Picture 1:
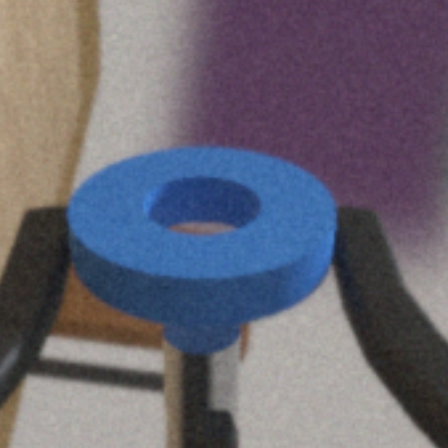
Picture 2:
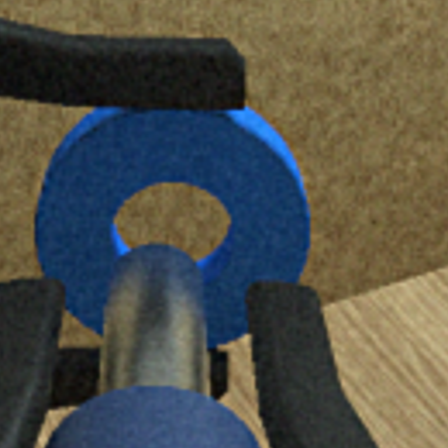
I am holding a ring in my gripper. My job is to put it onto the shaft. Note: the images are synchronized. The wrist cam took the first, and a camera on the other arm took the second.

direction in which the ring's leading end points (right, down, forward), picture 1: [-0.01, 0.84, 0.54]
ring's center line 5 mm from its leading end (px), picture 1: (202, 214)
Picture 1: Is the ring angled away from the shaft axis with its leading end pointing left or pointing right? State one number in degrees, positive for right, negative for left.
0
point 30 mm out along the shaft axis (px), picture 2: (157, 170)
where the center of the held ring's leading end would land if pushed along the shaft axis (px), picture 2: (172, 285)
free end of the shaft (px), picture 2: (155, 285)
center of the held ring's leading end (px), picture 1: (202, 250)
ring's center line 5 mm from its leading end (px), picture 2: (172, 219)
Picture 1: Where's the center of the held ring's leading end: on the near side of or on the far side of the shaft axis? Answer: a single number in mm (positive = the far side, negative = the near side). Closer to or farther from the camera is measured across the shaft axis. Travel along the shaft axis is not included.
+1.8
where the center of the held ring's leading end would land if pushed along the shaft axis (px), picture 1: (201, 320)
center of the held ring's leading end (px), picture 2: (172, 239)
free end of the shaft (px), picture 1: (201, 329)
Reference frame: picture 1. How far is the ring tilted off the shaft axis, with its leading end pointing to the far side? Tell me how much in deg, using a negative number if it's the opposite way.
0
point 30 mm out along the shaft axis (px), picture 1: (201, 106)
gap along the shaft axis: 10.6 mm
